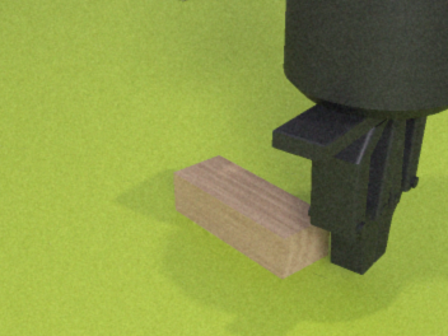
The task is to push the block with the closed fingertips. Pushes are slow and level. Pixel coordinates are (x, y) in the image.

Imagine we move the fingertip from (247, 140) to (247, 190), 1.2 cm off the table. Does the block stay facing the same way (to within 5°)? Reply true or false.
false
